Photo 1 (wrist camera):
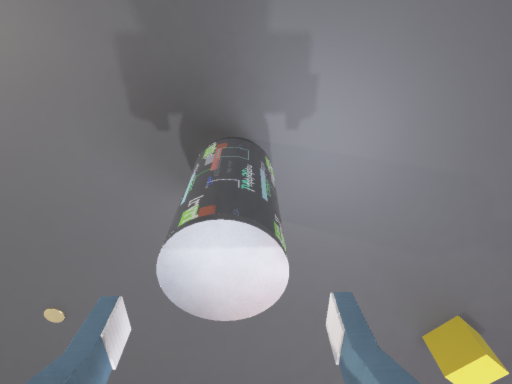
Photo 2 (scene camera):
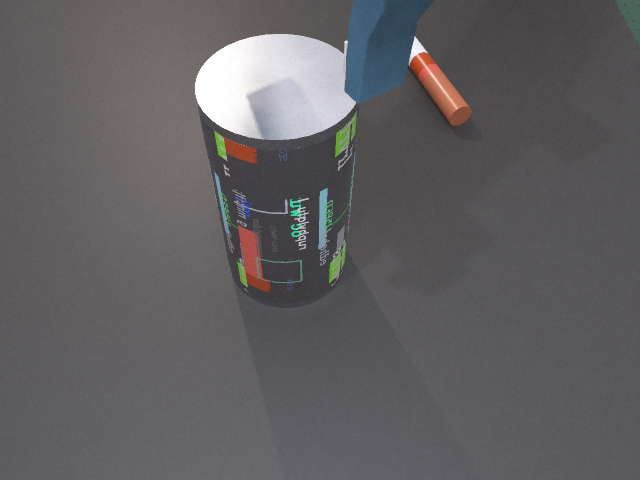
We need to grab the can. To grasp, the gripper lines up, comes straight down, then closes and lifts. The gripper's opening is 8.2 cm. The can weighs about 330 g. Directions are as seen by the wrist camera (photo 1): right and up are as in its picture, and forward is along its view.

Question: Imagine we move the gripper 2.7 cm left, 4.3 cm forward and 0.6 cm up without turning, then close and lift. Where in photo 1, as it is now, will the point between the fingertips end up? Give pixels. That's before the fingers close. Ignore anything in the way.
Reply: [186, 269]

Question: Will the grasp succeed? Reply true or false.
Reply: false

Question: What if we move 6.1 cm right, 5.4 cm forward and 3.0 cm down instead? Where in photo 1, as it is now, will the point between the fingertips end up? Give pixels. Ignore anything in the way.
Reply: [341, 326]

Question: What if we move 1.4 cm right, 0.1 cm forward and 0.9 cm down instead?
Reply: [262, 332]

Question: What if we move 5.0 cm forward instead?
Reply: [235, 277]

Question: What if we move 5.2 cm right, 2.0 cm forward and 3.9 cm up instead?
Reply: [341, 212]
